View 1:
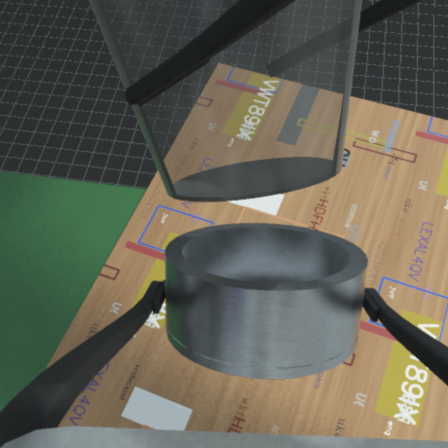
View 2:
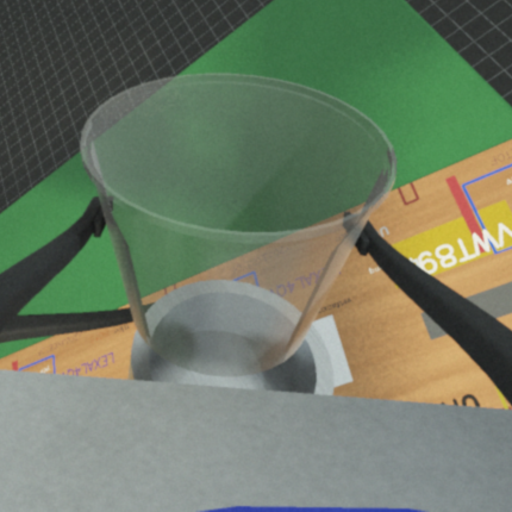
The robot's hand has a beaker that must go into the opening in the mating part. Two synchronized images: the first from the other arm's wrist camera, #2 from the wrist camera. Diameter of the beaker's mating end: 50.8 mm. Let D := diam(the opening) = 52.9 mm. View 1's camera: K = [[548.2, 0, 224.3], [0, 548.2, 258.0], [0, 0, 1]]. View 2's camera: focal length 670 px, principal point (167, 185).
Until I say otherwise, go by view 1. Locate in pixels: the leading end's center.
(253, 178)

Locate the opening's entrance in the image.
(265, 251)

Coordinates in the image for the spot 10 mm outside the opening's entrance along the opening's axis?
(266, 220)

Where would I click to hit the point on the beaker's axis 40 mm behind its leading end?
(233, 32)

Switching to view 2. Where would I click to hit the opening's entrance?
(232, 360)

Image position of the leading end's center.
(219, 306)

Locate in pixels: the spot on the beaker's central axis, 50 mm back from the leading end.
(234, 159)

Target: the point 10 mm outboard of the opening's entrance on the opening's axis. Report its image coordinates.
(238, 341)

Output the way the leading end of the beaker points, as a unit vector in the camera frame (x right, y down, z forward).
[-0.03, 0.83, 0.56]

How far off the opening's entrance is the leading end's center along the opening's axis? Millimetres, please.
25 mm

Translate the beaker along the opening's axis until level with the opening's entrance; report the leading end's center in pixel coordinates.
(207, 354)

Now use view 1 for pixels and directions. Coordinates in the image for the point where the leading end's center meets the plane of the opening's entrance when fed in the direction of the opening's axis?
(249, 257)

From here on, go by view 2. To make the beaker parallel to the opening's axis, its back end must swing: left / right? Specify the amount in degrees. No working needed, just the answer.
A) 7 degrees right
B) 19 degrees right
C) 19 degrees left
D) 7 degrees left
A

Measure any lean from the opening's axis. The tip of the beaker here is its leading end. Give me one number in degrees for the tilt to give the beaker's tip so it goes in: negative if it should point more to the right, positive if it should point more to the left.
+7°

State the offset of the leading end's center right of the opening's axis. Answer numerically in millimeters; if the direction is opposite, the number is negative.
-8

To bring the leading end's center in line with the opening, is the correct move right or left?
right

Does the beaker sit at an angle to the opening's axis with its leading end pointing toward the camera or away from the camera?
toward

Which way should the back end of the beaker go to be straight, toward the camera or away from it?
Toward the camera, by 7°.

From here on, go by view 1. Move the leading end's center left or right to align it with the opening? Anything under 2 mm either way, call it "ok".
right

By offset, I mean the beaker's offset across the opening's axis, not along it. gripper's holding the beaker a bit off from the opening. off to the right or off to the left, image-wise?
to the left
